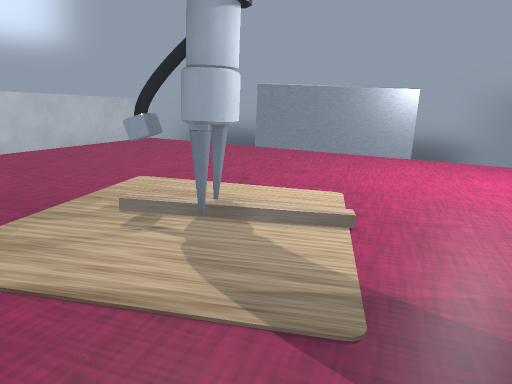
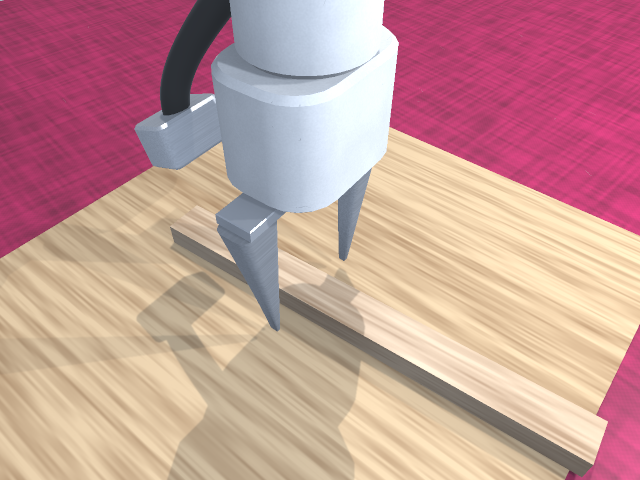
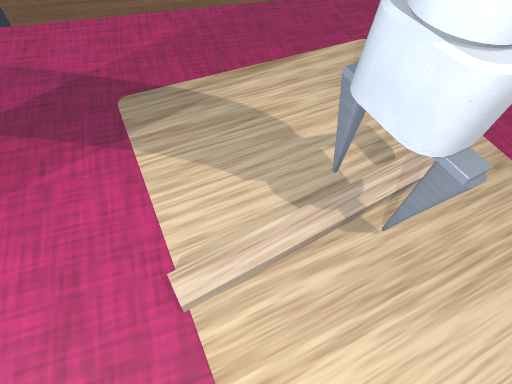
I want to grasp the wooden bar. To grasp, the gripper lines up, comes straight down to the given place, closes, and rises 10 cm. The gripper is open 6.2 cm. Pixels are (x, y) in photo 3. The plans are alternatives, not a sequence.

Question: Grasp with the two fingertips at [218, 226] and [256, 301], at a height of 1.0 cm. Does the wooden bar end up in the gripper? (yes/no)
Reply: yes

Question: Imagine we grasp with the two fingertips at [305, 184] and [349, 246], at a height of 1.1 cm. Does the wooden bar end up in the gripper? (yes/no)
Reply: yes

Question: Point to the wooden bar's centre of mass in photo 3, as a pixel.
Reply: [329, 213]
